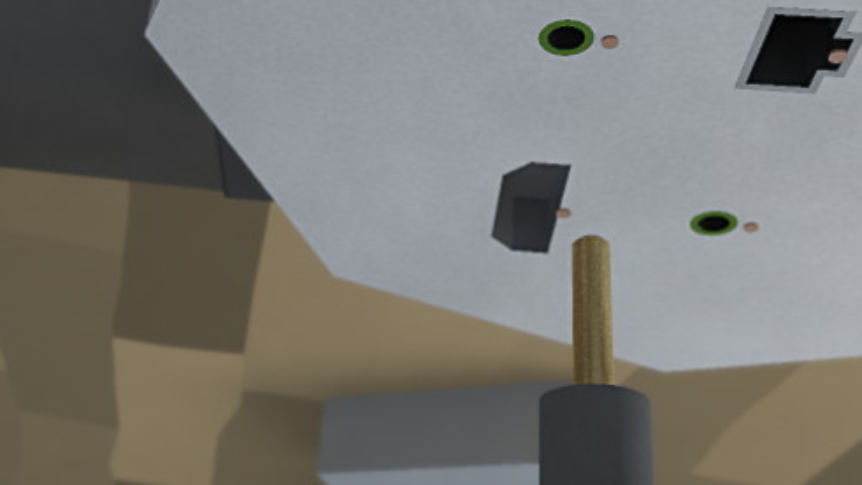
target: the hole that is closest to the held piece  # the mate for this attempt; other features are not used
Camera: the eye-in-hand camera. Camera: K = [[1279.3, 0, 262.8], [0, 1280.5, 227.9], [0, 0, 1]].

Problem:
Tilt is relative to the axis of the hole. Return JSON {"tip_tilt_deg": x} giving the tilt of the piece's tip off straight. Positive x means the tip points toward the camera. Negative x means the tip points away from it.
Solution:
{"tip_tilt_deg": 5}
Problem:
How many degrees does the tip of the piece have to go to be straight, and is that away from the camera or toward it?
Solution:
5°, away from the camera
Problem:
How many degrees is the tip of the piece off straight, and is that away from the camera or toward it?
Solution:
5°, toward the camera
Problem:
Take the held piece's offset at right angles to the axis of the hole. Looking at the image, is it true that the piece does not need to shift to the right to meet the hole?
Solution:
Yes
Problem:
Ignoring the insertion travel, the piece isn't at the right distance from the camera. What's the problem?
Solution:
It's too far from the camera.
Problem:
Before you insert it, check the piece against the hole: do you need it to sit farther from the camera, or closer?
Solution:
Closer
